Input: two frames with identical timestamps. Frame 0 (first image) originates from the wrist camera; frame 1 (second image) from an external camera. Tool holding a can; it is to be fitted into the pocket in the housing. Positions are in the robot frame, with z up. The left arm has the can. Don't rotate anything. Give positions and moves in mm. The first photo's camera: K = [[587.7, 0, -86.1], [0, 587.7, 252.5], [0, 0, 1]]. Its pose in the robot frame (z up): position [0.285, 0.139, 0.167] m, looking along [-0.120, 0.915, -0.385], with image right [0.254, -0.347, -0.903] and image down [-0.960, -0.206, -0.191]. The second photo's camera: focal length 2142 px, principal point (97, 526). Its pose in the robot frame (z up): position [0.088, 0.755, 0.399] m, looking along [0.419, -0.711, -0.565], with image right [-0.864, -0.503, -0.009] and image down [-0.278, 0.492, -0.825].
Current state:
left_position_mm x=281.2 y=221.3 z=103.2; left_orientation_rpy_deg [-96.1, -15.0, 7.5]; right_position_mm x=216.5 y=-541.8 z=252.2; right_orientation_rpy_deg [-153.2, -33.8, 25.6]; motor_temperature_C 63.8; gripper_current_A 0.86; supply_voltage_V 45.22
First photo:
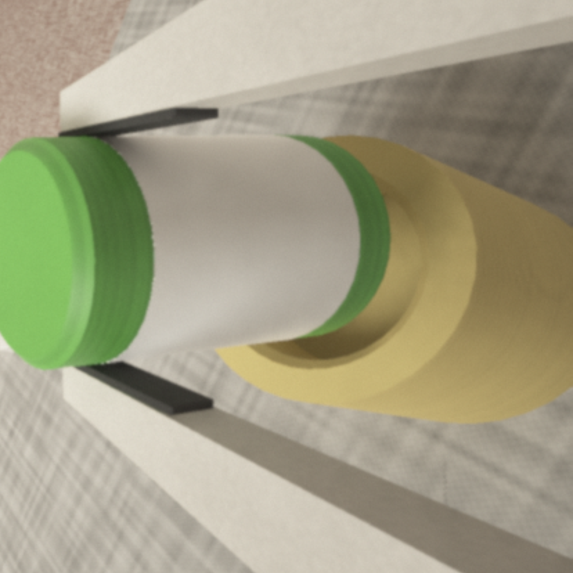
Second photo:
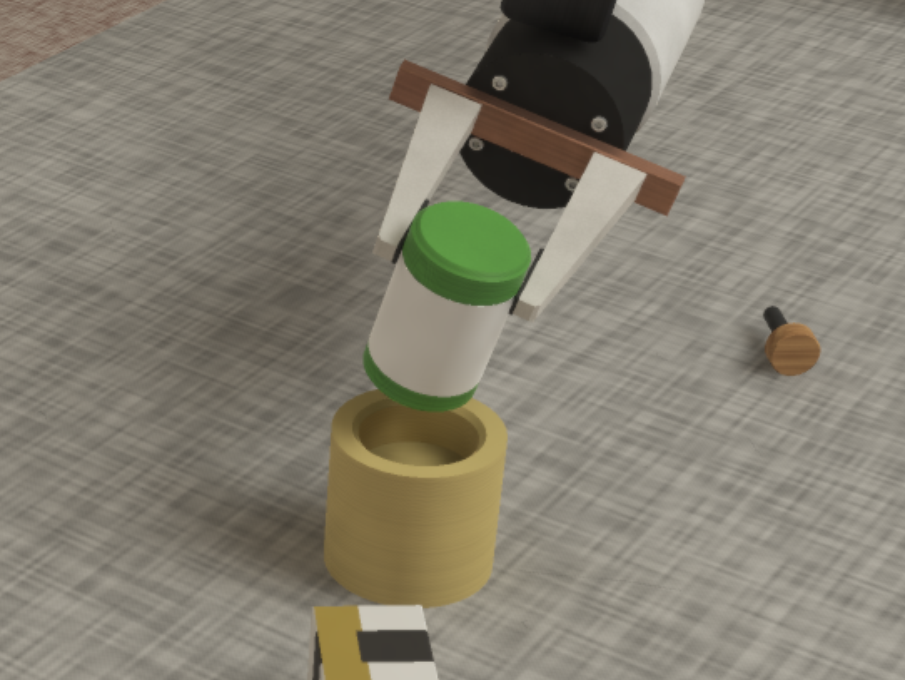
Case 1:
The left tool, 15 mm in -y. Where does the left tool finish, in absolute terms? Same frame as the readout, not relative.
x=281.2 y=206.3 z=103.2

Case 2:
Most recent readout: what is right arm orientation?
[-153.2, -33.8, 25.6]
